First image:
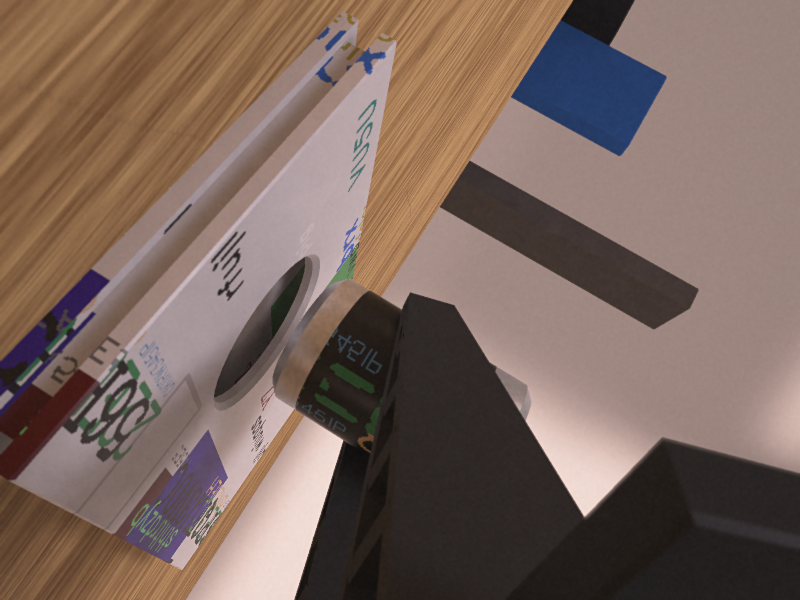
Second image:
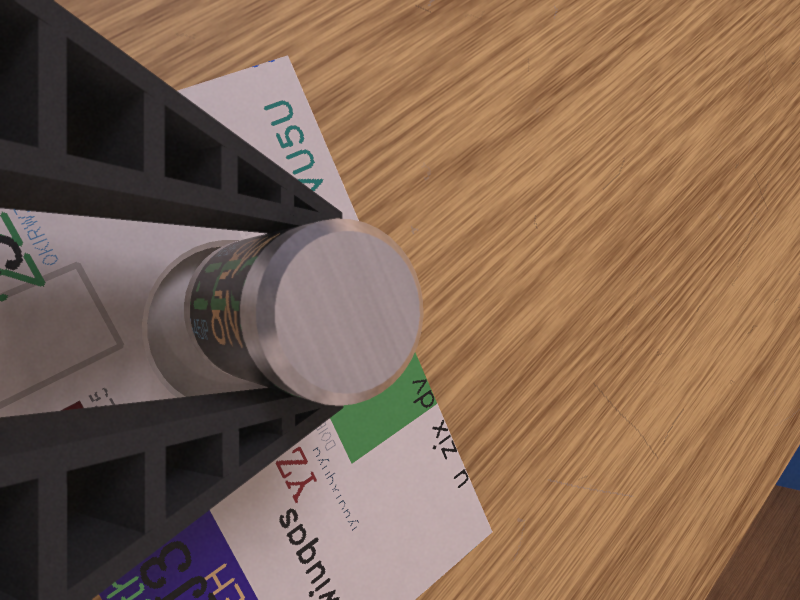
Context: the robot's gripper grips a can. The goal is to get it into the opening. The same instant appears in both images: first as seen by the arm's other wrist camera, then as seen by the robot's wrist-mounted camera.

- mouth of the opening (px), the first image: (270, 332)
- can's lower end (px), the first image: (306, 333)
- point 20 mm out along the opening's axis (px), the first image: (353, 383)
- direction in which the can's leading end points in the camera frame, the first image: [-0.85, -0.51, 0.10]
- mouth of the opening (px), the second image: (233, 326)
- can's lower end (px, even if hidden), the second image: (251, 308)
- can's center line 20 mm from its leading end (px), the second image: (288, 310)
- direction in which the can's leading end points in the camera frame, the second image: [-0.52, 0.00, 0.85]
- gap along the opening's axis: 6.8 mm
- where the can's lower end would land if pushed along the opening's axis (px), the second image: (240, 308)
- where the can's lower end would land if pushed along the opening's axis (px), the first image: (278, 316)
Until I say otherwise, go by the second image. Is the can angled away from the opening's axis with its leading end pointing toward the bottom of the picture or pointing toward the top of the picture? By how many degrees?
0.5 deg up
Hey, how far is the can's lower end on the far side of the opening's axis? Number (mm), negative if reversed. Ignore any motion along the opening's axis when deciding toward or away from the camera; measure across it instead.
+1.2
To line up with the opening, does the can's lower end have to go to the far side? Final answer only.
no
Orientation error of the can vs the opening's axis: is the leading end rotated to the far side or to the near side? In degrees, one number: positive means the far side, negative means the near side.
-0.2
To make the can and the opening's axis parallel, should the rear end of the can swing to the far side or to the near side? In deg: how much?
0.2 deg to the near side
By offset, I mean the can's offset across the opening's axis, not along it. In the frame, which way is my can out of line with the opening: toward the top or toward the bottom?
top
